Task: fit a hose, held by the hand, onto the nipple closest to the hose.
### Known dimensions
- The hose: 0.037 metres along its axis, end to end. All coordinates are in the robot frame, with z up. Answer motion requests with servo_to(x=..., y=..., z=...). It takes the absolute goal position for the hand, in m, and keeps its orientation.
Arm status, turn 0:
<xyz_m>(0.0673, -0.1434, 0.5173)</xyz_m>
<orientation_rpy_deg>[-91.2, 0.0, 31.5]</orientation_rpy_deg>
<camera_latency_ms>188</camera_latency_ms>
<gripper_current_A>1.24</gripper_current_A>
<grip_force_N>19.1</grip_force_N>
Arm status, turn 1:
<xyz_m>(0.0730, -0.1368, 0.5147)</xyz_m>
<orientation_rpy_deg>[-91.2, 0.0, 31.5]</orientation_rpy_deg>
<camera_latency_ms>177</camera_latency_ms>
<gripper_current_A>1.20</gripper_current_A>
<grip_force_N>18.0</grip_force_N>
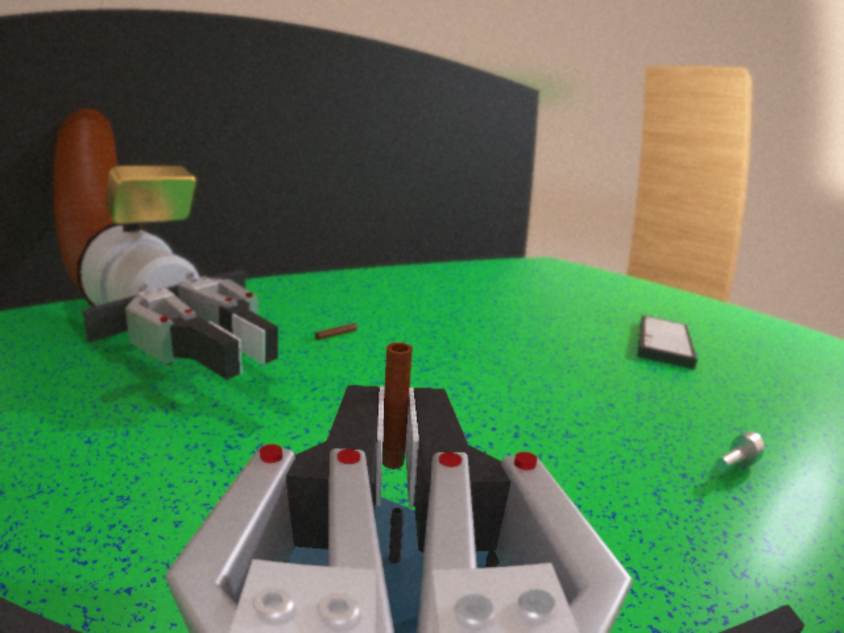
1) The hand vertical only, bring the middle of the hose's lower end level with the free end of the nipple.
servo_to(x=0.0730, y=-0.1368, z=0.5030)

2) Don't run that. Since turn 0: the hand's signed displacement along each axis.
(0.0057, 0.0066, -0.0026)
